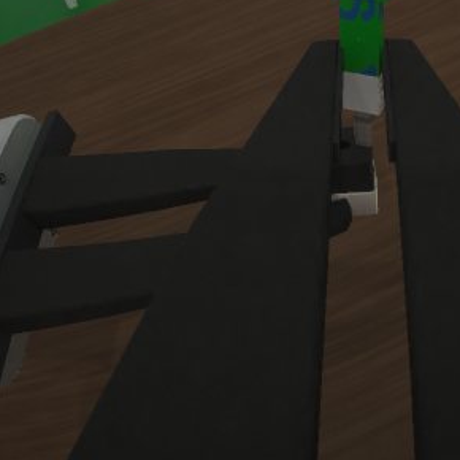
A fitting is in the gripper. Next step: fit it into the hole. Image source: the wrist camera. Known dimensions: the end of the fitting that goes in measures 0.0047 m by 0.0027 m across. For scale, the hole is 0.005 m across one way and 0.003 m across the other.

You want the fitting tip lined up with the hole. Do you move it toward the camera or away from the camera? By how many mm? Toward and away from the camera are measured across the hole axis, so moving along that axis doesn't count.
Away, 2 mm
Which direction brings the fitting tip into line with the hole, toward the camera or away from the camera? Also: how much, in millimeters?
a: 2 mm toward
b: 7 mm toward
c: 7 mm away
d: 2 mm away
d
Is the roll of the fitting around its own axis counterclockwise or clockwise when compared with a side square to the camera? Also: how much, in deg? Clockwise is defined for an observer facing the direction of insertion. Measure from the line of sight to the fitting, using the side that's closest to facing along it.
Unclear from this view: somewhere between 33.0° clockwise and 5.0° clockwise. A closer look or another angle would help.
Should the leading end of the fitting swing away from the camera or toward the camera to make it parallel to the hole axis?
Away
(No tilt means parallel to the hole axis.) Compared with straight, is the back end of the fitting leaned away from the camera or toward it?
Away from the camera
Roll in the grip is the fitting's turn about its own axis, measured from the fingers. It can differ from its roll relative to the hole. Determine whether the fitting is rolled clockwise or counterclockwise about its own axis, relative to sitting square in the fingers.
Clockwise
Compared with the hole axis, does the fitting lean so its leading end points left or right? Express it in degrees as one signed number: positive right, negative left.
-6.2
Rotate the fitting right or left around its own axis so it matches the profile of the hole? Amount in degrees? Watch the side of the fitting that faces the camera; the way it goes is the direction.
Can't tell exactly from this view: somewhere between 1.0° left and 28.0° right. I'd look again from closer, or from another side.
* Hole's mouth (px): (341, 145)
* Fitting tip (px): (363, 143)
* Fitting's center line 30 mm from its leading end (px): (362, 43)
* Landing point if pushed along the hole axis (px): (364, 147)
